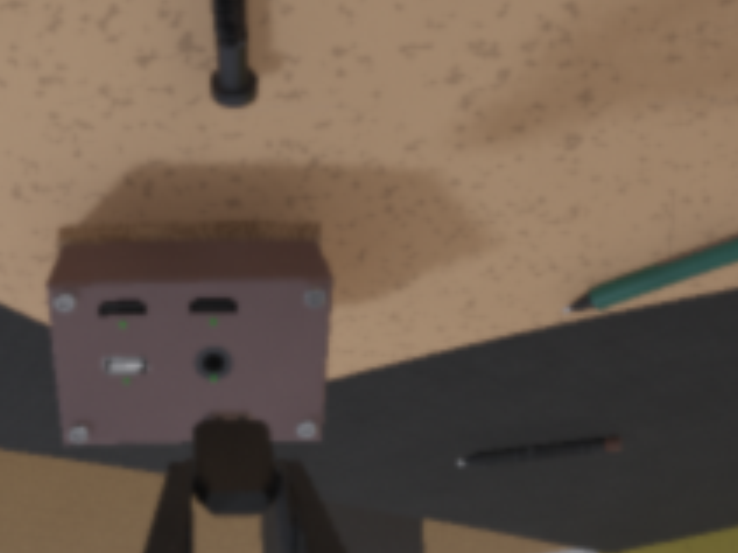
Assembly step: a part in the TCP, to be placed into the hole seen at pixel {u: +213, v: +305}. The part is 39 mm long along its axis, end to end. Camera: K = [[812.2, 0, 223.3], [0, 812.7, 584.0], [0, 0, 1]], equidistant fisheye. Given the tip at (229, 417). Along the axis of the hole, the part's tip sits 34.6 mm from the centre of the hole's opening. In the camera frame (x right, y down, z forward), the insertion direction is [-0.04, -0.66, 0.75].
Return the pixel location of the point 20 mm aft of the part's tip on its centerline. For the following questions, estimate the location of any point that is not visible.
(233, 457)
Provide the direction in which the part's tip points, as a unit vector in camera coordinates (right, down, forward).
[-0.04, -0.66, 0.75]
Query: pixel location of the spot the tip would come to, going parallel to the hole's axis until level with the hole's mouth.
(224, 361)
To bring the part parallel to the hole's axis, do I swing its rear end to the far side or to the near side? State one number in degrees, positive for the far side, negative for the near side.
0.0
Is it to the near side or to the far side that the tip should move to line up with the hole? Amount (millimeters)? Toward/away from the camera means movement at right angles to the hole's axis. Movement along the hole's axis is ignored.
18.9 mm to the near side
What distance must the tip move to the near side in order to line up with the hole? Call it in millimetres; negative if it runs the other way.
18.9
